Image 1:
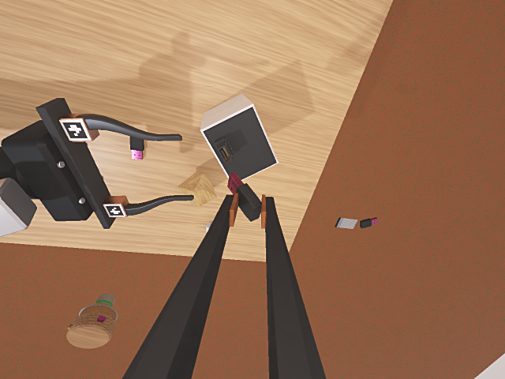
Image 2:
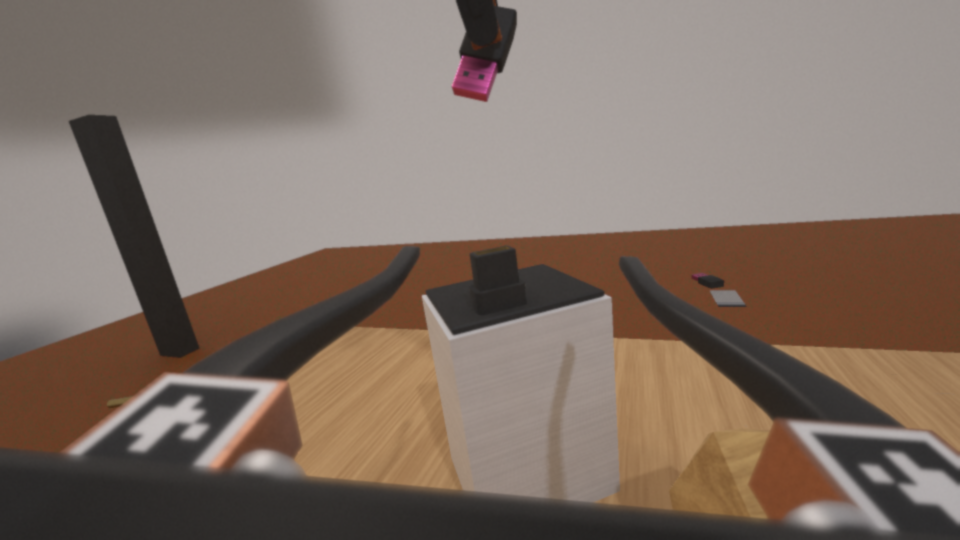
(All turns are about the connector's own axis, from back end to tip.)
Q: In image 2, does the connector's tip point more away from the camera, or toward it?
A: Toward

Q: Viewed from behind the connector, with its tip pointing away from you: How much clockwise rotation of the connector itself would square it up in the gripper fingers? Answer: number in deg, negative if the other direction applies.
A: -12

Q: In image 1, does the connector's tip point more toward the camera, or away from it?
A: Away
